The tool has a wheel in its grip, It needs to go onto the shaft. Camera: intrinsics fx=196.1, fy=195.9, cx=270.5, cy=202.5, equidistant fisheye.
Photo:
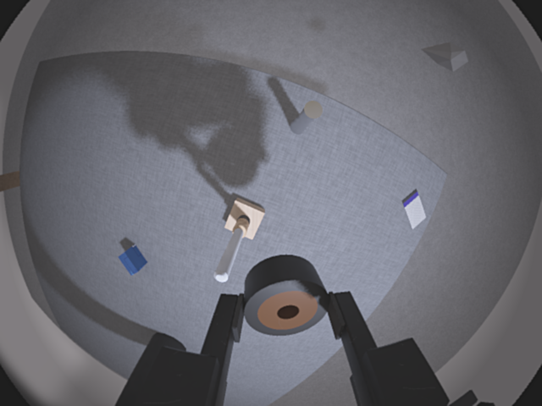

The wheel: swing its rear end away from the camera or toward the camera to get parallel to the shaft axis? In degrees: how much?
toward, 2°
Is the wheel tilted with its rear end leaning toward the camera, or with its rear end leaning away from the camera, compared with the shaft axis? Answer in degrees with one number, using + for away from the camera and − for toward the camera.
2
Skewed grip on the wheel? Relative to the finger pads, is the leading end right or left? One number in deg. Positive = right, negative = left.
-7
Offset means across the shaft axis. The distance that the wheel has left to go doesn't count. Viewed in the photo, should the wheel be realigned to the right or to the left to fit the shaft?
Left
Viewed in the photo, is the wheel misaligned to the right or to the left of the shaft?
Right
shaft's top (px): (220, 278)
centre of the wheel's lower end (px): (281, 284)
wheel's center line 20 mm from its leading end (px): (288, 311)
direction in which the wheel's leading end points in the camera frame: [-0.10, -0.30, 0.95]
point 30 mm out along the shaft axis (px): (204, 316)
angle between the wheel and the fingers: 7°
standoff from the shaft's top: 3 mm
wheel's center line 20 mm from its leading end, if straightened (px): (283, 310)
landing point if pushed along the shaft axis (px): (281, 281)
